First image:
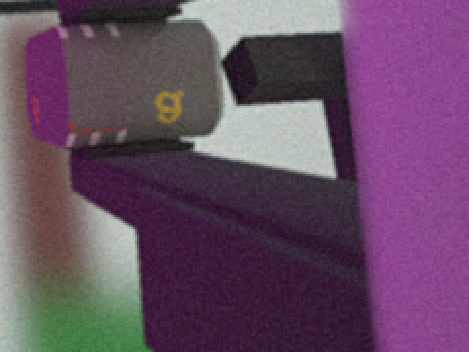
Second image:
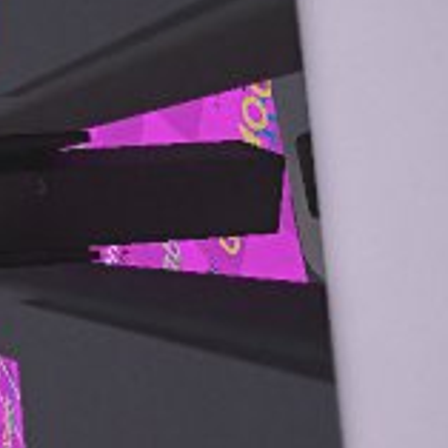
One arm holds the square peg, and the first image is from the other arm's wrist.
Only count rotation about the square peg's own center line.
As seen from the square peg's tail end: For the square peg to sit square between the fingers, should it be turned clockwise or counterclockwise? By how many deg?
Counterclockwise, 18°

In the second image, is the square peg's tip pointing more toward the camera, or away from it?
Away
